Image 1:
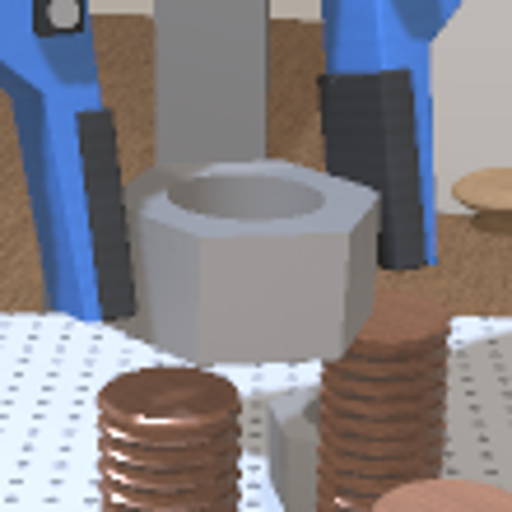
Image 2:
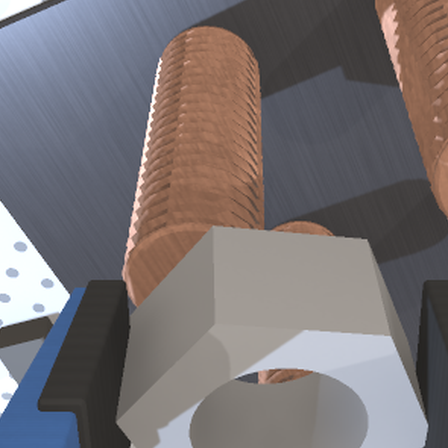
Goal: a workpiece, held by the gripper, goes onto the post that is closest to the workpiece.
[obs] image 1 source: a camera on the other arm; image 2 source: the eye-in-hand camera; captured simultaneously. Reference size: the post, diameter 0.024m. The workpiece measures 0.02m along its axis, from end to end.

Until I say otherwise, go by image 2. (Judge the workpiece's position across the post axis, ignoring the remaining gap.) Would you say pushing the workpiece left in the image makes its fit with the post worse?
No
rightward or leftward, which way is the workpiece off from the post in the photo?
rightward
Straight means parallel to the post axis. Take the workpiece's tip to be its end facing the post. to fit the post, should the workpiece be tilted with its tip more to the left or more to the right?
right
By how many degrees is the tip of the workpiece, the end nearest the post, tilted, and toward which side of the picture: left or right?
2.2° to the left
